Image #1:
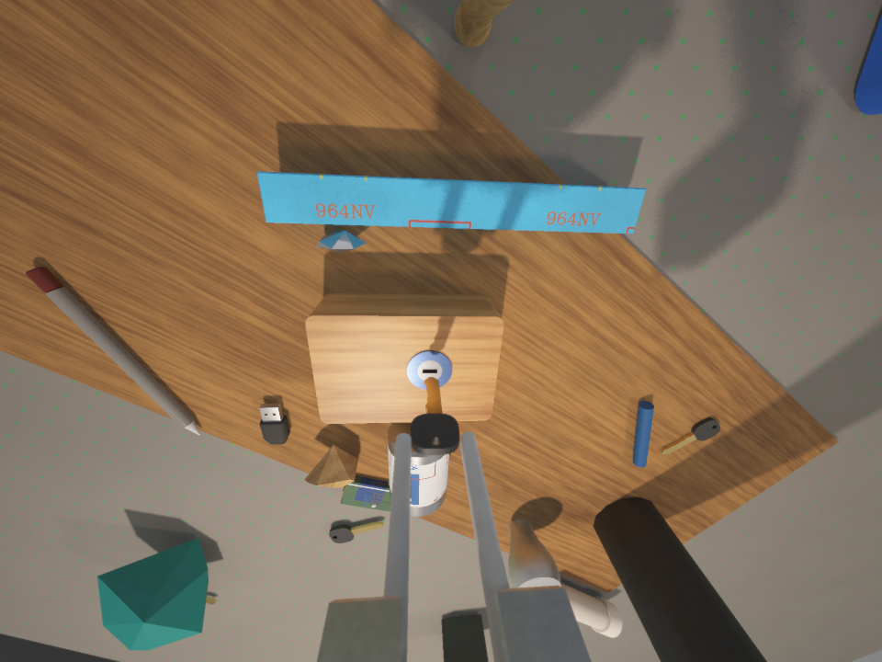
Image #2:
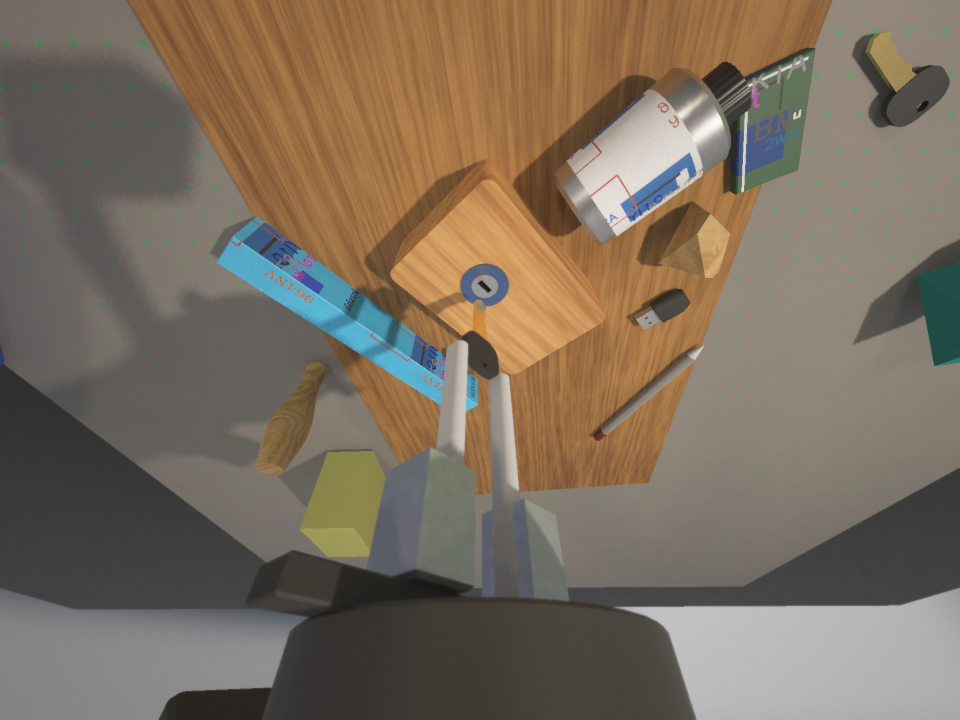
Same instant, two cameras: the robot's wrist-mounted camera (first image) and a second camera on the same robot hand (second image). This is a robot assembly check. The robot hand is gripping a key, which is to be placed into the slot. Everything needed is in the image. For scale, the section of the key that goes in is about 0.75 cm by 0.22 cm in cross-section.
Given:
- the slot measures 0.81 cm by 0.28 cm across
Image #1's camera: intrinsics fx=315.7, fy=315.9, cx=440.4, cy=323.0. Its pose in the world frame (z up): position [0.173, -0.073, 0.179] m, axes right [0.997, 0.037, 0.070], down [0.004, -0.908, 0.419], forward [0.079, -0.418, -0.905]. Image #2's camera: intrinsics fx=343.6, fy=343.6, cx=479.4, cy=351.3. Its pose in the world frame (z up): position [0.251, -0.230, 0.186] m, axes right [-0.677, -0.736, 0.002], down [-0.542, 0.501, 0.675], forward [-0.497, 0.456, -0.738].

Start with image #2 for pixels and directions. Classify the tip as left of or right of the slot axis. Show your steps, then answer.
Tip at (480, 302), slot at (484, 286)
Gap along the axis ≈ 11.5 mm
Pushed straight in, it lands at (480, 289)
Its miss has a component of 4.5 px left
Scale that way ≈ 1.95 px/mm
Offset = 4.5 / 1.95 = 2.3 mm
So: left
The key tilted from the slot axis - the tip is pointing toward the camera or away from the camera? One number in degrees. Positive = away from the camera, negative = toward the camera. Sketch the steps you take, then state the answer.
If it were straight, the key would be seen about 34° from end-on
It's seen about 34° from end-on
Its tail end leans 34 - 34 = 0°
So: 0
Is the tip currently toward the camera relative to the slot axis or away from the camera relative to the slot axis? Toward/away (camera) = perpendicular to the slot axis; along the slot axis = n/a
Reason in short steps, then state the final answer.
Image #2: tip at (480, 302), slot at (484, 286)
Image #1: tip at (431, 378), slot at (429, 371)
Let g be the gap along the axis, d the offset away from image #2's camera, and s the offset to the right in image #2
s ≈ -2.3 mm
In image #2 it looks 7.6 mm out along the axis: 0.53 g + 0.85 d + 0.01 s = 7.6
In image #1 it looks 3.8 mm out along the axis: 0.55 g - 0.6 d + 0.58 s = 3.8
Solving: g = 11.4 mm, d = 1.9 mm
So: away
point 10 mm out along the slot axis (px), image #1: (430, 381)
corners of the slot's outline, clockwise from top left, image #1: (422, 369), (437, 368), (437, 373), (422, 373)
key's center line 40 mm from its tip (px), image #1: (435, 437)
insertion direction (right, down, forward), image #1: [-0.07, -0.42, 0.91]
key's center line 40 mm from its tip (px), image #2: (480, 358)
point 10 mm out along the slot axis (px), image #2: (485, 297)
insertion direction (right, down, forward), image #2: [0.00, -0.67, 0.74]
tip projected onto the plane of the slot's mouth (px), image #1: (430, 366)
